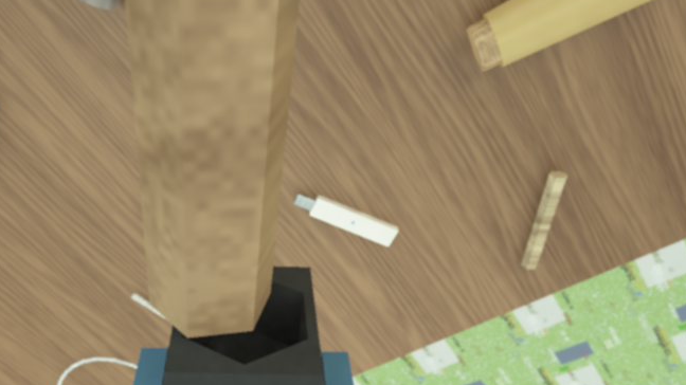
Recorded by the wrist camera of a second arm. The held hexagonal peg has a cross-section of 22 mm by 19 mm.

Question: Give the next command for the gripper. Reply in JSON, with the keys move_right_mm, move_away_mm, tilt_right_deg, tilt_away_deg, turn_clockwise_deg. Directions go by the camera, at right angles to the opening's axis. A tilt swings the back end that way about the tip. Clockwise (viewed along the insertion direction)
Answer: {"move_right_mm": 6.1, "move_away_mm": -2.3, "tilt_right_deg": -2, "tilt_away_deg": -1, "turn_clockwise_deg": -17}
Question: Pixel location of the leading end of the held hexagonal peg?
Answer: (211, 298)
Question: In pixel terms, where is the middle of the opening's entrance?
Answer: (245, 313)
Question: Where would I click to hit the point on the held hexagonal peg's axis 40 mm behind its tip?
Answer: (214, 67)
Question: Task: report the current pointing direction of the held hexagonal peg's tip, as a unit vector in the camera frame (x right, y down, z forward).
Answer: [-0.05, 0.77, 0.63]
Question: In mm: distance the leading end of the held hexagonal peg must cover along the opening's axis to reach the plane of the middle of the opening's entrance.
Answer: 1.7 mm
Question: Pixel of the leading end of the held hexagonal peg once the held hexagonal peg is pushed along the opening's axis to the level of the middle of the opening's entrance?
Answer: (211, 305)
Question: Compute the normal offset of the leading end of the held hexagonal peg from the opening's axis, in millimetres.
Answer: 6.6 mm
